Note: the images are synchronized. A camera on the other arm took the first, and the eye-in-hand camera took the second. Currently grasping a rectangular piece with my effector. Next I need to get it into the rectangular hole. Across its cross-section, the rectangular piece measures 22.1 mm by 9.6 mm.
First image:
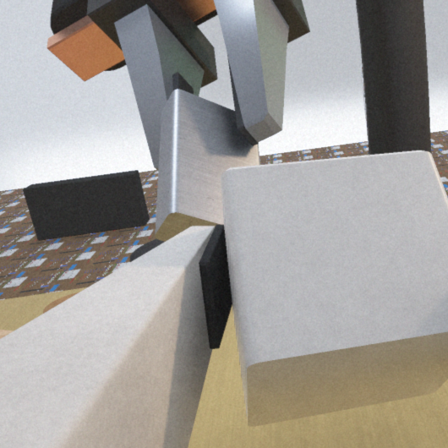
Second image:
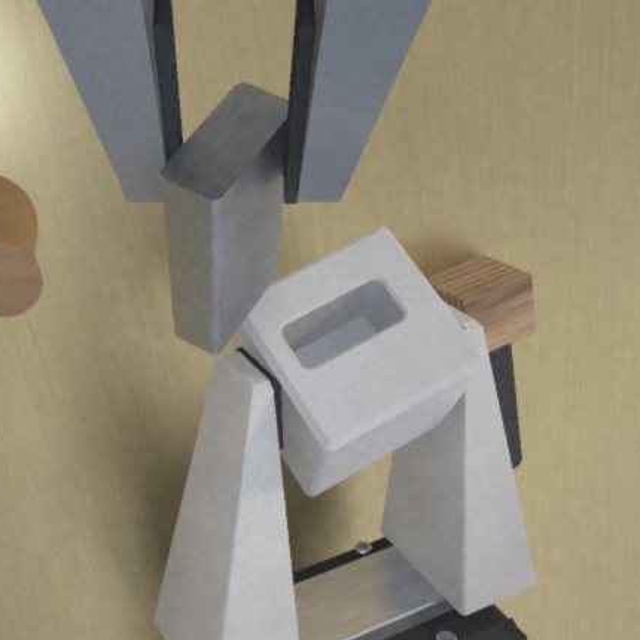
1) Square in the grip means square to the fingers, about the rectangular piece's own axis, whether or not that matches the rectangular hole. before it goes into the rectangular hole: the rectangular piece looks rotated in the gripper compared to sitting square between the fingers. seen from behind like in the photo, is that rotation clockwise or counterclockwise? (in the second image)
clockwise
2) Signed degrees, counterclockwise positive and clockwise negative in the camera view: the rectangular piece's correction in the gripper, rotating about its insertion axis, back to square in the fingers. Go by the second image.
31°
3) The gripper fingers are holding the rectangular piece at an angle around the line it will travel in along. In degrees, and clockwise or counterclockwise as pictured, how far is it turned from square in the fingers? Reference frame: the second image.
31 degrees, clockwise
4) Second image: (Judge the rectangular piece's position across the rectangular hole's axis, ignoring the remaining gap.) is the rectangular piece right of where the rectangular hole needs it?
no
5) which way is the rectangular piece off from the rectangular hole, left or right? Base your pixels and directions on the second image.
left
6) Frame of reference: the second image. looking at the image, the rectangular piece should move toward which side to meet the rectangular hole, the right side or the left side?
the right side
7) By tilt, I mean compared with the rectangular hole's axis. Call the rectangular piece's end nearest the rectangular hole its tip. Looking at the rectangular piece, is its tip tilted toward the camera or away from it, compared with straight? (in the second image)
toward
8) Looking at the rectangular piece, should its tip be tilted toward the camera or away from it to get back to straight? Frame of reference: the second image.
away
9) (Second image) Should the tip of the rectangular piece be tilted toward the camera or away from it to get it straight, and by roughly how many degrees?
Away from the camera, 8°
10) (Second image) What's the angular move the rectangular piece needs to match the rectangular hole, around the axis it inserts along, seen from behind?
29 degrees clockwise
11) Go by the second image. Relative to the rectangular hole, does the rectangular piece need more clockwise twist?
Yes.
